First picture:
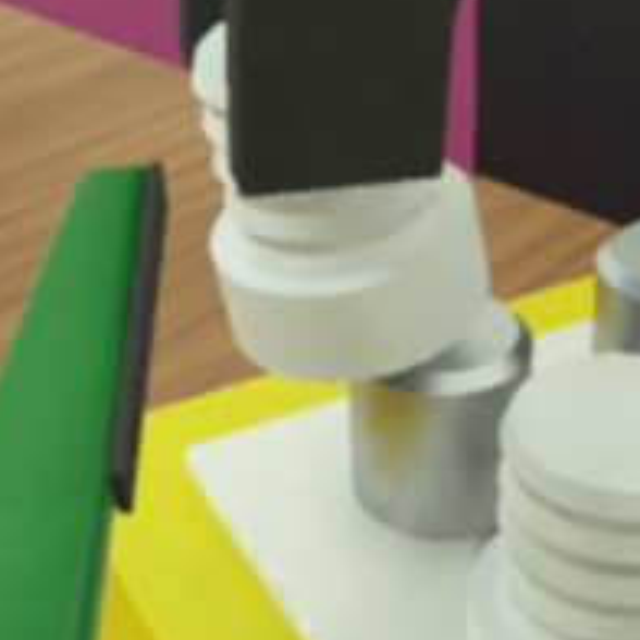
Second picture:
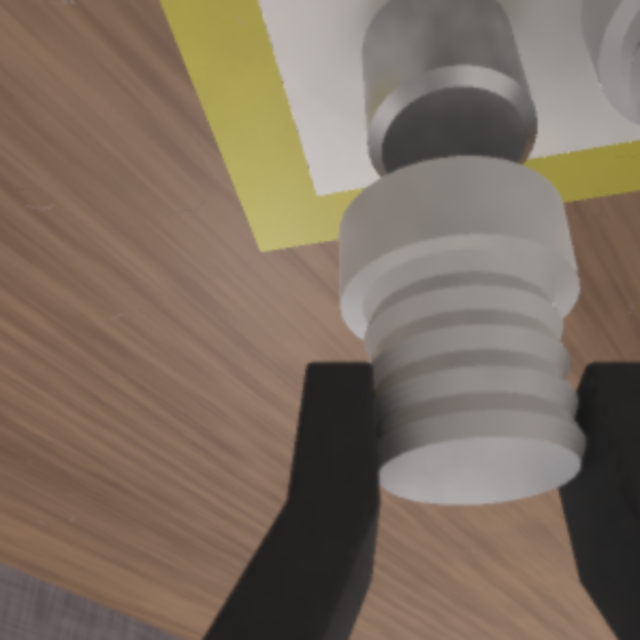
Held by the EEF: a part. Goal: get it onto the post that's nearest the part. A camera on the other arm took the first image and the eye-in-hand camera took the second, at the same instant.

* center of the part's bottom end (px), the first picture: (360, 302)
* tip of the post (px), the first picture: (439, 328)
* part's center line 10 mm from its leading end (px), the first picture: (346, 238)
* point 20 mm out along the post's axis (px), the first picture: (439, 196)
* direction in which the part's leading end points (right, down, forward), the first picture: [0.19, 0.84, 0.51]
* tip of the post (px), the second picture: (453, 147)
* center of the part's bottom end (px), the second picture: (449, 229)
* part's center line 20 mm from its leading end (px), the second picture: (462, 345)
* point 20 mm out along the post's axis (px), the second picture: (470, 244)
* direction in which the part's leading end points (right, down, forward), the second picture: [-0.01, -0.86, 0.51]
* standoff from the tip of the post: 0.61 cm
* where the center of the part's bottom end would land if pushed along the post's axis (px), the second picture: (445, 203)
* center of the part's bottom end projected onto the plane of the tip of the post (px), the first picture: (361, 341)
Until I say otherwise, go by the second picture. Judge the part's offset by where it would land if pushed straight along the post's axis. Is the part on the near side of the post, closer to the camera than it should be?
No
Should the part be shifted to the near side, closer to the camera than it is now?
Yes
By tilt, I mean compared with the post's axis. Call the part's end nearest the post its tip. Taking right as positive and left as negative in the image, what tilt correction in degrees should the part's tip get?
-2°
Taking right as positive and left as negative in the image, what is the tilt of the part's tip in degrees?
2°
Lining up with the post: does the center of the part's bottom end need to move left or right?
right
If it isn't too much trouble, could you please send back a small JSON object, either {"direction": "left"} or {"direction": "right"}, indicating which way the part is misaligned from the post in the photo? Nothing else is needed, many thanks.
{"direction": "left"}
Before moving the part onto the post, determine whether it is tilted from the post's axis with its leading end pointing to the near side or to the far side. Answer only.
near side
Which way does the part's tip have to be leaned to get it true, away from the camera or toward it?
Away
